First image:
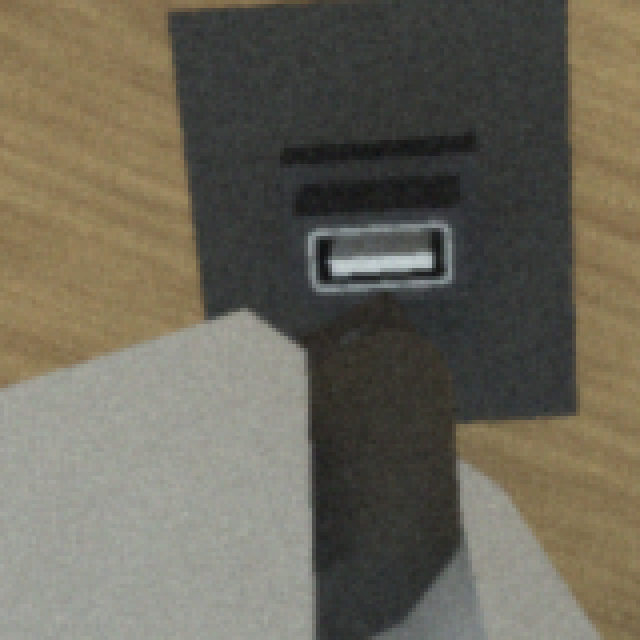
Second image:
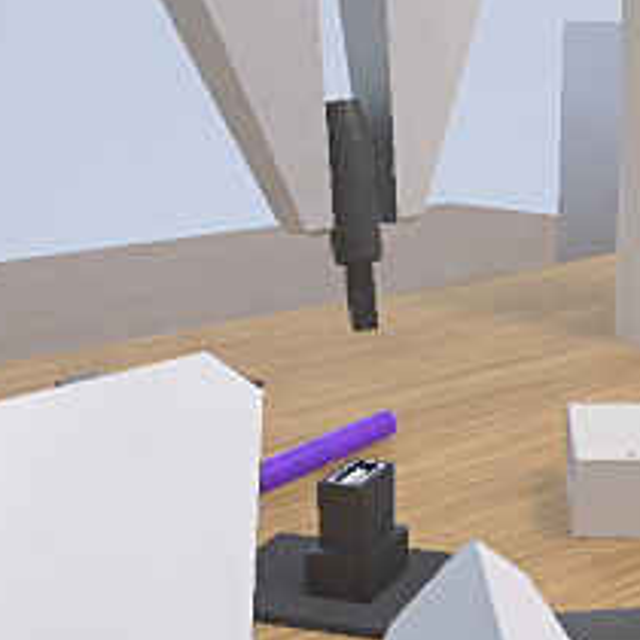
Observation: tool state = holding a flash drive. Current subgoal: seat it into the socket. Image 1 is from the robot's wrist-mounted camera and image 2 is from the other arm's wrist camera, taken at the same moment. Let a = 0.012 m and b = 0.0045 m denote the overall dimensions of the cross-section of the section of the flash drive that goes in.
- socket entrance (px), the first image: [380, 257]
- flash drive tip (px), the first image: [339, 344]
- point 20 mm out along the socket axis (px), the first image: [376, 324]
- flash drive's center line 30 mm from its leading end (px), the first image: [325, 541]
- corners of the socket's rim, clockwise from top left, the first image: [312, 236], [444, 227], [447, 278], [317, 286]
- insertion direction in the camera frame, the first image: [0.01, -0.42, 0.91]
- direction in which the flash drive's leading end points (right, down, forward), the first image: [0.00, -0.50, 0.86]
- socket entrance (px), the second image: [356, 472]
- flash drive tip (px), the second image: [363, 325]
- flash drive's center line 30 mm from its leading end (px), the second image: [346, 153]
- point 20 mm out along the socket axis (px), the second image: [354, 365]
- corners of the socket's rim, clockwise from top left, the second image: [330, 480], [357, 461], [381, 464], [356, 483]
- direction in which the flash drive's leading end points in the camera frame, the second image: [0.10, 0.94, 0.32]
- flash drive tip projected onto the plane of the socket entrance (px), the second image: [366, 468]
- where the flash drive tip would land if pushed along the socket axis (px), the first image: [350, 251]
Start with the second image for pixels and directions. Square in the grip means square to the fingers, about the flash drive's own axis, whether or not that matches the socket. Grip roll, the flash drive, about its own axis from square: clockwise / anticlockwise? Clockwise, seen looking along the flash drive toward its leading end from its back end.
clockwise
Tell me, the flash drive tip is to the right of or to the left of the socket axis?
right
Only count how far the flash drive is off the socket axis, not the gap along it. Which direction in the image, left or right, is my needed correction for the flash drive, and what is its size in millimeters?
Left, 2 mm
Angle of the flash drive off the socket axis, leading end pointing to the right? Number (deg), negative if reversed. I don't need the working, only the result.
5
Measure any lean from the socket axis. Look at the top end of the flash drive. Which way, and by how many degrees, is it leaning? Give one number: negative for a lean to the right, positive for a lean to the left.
+5°
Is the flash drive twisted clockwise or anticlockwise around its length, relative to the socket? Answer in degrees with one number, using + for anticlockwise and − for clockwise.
27
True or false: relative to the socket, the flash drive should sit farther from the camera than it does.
False
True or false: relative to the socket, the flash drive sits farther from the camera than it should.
True
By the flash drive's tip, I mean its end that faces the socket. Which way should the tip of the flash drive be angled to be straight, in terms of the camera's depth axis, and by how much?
Away from the camera, 2°
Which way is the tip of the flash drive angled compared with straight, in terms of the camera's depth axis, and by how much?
Toward the camera, 2°
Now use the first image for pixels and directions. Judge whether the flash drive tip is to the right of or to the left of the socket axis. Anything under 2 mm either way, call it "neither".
left
